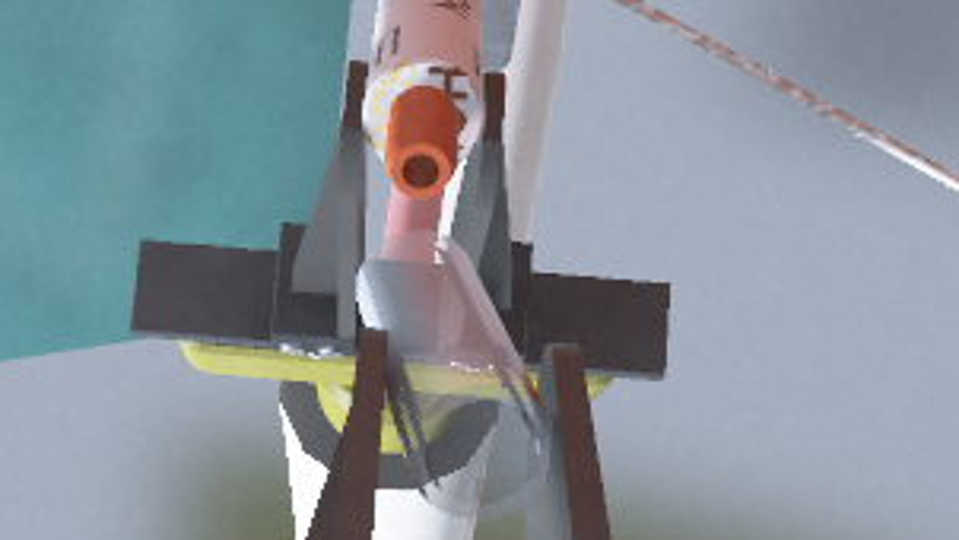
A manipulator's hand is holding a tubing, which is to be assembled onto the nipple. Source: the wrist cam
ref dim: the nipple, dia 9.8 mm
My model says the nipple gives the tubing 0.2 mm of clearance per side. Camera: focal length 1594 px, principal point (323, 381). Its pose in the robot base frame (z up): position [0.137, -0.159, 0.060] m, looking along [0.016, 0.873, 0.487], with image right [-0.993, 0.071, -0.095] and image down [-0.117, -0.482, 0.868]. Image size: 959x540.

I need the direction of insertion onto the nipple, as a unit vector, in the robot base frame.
[0.00, 1.00, -0.03]
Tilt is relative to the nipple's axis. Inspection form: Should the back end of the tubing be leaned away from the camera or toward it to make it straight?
The back end should be leaned 7° away from the camera.
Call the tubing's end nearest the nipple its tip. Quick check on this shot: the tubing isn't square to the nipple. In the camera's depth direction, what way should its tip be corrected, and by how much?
Toward the camera, 7°
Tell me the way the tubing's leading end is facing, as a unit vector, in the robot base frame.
[0.15, 0.98, 0.10]
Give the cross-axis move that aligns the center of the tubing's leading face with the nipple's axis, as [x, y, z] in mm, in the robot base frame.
[0.1, 0.0, -0.1]
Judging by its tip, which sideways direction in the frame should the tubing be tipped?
Right
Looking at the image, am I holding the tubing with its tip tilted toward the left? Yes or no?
Yes
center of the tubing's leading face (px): (415, 285)
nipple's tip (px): (420, 171)
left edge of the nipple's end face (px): (391, 170)
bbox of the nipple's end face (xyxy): [391, 143, 450, 198]
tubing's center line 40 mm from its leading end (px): (478, 443)
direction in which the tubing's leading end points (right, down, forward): [-0.09, -0.41, 0.91]
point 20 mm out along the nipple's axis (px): (417, 237)
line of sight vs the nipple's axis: 23°
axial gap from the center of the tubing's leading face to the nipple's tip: 32 mm
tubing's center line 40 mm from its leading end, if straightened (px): (404, 486)
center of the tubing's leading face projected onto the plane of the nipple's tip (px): (421, 172)
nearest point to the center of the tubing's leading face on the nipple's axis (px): (414, 284)
